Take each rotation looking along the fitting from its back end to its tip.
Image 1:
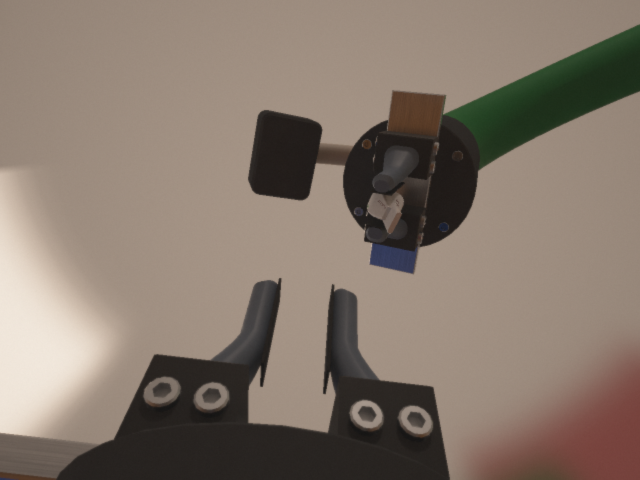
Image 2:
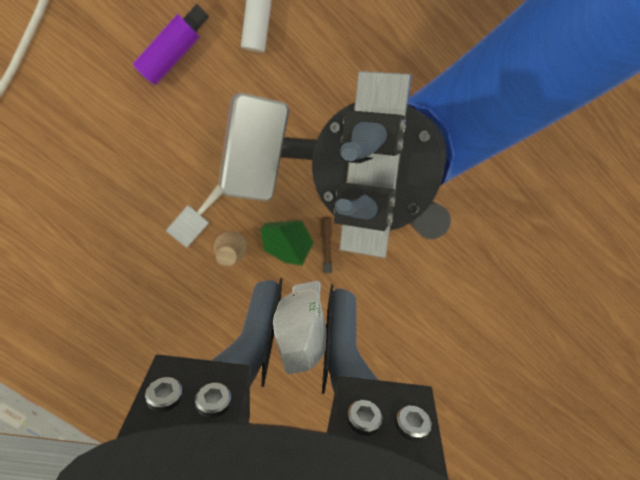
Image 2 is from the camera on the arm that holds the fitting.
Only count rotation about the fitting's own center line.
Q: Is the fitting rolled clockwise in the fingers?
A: no
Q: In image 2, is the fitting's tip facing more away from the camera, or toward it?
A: away
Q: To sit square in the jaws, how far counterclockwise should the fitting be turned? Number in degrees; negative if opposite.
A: -19
